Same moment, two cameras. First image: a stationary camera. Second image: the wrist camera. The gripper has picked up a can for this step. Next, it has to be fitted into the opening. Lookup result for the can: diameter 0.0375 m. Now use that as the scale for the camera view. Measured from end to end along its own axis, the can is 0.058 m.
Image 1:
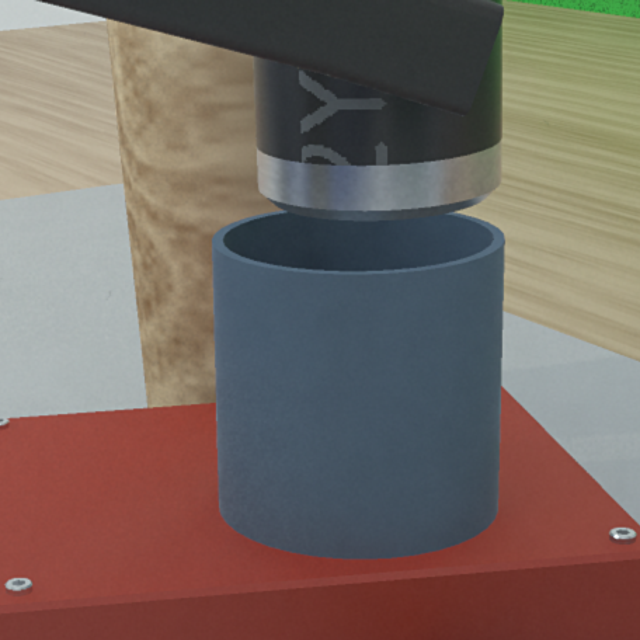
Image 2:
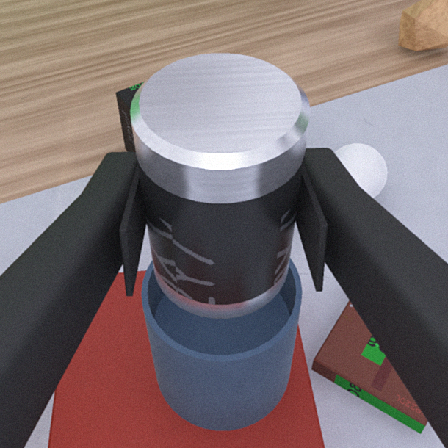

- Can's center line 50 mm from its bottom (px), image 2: x=220, y=126
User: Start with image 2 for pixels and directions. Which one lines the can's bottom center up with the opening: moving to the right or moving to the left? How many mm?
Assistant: Right, 0.1 mm
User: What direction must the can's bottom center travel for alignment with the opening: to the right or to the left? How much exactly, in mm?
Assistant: Right, 0.1 mm
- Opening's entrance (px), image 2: x=221, y=286
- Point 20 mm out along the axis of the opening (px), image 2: x=220, y=242
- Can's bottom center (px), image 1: x=379, y=194
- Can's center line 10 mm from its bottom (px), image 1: x=377, y=131
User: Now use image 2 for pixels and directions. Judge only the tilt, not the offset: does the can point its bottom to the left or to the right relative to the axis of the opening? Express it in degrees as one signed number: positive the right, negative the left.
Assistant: 0
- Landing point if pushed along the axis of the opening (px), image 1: x=379, y=235
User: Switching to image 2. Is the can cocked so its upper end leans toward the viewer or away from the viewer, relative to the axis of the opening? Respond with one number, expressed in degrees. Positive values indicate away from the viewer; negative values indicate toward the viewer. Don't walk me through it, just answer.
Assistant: -1
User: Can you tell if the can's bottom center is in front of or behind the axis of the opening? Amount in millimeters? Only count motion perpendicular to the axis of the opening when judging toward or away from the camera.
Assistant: Behind, 3.5 mm
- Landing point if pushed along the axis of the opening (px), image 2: x=221, y=276
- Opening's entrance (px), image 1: x=357, y=236
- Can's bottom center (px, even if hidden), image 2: x=221, y=262
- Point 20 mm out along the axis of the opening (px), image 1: x=357, y=109
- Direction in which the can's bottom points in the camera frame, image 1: [0.06, 0.95, 0.31]
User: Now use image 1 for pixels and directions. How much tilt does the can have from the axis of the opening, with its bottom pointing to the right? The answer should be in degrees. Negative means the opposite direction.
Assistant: 1
